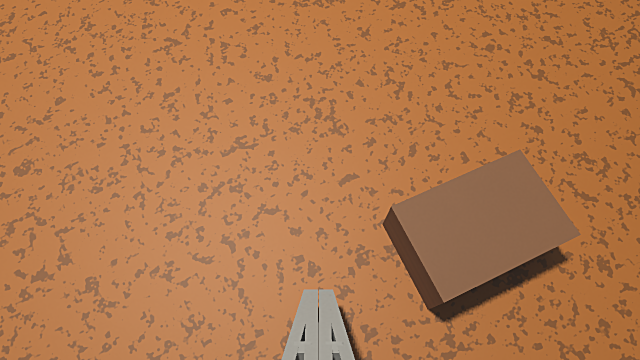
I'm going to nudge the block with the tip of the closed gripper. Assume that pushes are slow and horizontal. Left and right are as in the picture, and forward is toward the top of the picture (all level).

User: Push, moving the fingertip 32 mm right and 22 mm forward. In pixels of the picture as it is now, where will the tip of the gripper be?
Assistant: [424, 226]

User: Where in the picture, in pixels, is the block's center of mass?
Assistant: [474, 229]

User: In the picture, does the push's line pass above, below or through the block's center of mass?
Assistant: Above it

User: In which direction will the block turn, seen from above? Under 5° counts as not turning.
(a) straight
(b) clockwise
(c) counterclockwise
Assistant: b
